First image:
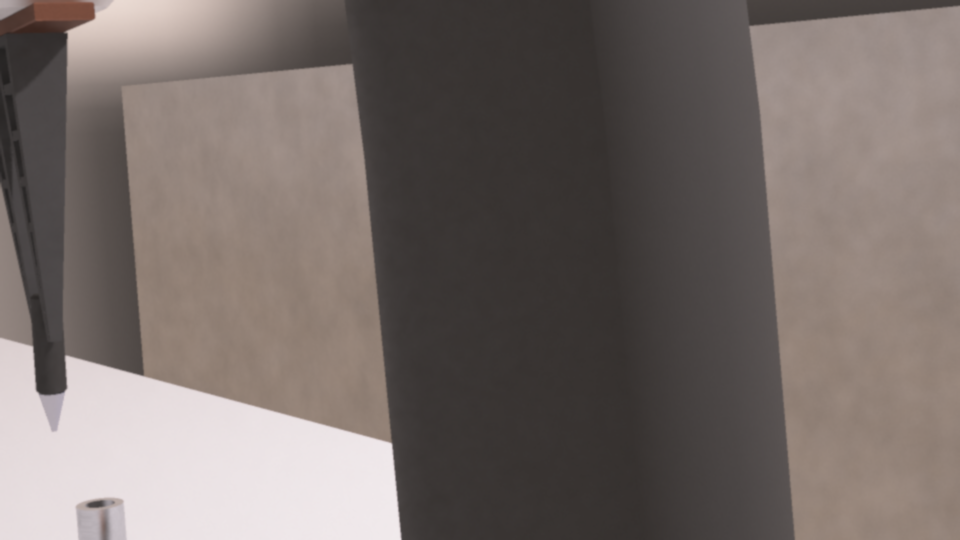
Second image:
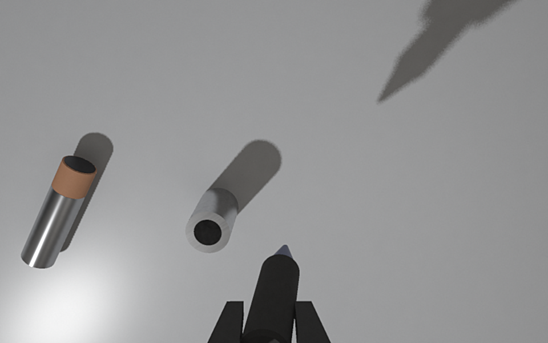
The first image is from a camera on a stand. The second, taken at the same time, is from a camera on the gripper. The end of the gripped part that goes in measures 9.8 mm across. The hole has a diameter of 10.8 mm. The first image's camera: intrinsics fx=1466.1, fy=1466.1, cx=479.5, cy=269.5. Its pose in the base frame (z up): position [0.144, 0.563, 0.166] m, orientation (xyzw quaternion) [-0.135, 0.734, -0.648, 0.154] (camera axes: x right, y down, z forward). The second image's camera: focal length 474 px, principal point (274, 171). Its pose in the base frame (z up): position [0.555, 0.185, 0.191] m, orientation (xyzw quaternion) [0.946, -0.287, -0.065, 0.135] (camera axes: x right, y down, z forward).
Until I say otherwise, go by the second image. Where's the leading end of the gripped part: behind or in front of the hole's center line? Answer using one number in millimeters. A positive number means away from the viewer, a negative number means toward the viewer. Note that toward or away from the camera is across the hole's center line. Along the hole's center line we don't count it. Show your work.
The second image: tip at (285, 247), hole at (207, 232)
The first image: tip at (54, 431), hole at (99, 503)
Let g be the gap along the axis, d the offset away from the second image's camera, and s the offset to the right in the second image
s ≈ 27.7 mm
In the second image it looks -5.2 mm out along the axis: 0.45 g + 0.88 d - 0.15 s = -5.2
In the first image it looks 29.2 mm out along the axis: 0.97 g + 0.01 d + 0.25 s = 29.2
Solving: g = 23.1 mm, d = -13.0 mm
So: -13.0
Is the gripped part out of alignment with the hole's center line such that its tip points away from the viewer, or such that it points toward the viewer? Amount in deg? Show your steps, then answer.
If it were straight, the gripped part would be seen about 26° from end-on
It's seen about 27° from end-on
Its rear end leans 27 - 26 = 1° away from the viewer, so its tip points toward the viewer
So: toward, 1°
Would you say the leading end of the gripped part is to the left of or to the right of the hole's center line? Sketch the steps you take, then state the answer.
Tip at (285, 247), hole at (207, 232)
Gap along the axis ≈ 23.3 mm
Pushed straight in, it lands at (286, 219)
Its miss has a component of 73.5 px to the right
Scale that way ≈ 2.66 px/mm
Offset = 73.5 / 2.66 = 27.6 mm
So: right
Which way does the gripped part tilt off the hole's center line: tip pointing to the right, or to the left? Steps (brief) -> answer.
Tip at (285, 247)
30 mm back along its center line: (275, 297)
If it were straight, that would be at (282, 297)
The difference has a component of 7.3 px to the left
At about 3.75 px/mm, that's 7.3 / 3.75 = 1.9 mm
Its rear end leans asin(1.9 / 30) = 4° that way, so its tip points to the right
So: right
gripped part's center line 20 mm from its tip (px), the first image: (51, 379)
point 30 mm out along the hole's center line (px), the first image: (93, 423)
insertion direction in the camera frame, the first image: [0.05, 0.99, 0.11]
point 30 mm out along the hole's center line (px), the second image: (190, 271)
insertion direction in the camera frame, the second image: [0.04, -0.29, 0.96]
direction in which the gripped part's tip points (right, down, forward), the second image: [0.11, -0.29, 0.95]
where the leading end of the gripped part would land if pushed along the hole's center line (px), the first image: (59, 490)
